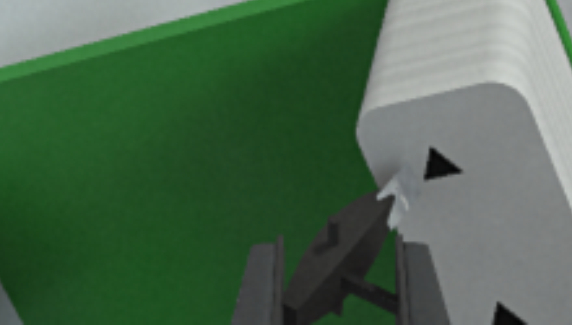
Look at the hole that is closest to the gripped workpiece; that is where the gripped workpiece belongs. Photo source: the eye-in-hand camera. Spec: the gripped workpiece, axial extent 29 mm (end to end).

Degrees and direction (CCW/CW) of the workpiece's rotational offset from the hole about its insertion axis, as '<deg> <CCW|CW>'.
22 CW
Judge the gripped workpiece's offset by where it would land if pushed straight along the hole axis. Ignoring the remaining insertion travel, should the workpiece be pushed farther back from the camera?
No.
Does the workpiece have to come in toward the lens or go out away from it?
in
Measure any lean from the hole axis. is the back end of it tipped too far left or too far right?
left
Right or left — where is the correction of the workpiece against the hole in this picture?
Right
